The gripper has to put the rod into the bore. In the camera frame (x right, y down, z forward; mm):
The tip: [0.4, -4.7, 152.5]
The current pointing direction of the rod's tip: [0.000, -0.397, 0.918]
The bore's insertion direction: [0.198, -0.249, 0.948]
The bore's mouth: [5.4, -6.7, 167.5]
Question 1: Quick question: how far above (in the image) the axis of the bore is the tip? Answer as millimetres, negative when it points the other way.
1.9
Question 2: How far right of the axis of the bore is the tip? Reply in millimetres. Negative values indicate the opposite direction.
-1.9
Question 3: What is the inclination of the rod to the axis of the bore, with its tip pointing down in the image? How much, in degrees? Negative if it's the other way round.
-8.7
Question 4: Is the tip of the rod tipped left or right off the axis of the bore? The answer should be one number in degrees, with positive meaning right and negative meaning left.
-11.3
